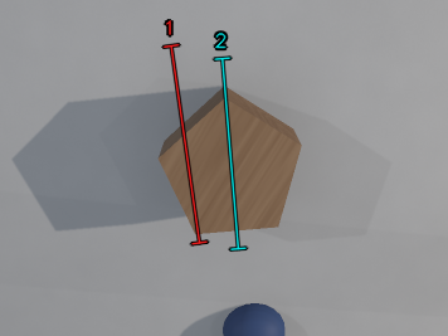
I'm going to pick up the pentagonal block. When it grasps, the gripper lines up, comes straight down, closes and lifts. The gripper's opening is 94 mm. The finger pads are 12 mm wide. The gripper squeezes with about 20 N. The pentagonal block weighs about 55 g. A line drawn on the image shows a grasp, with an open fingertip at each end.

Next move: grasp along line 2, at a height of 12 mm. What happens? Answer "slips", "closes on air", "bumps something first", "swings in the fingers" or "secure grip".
secure grip
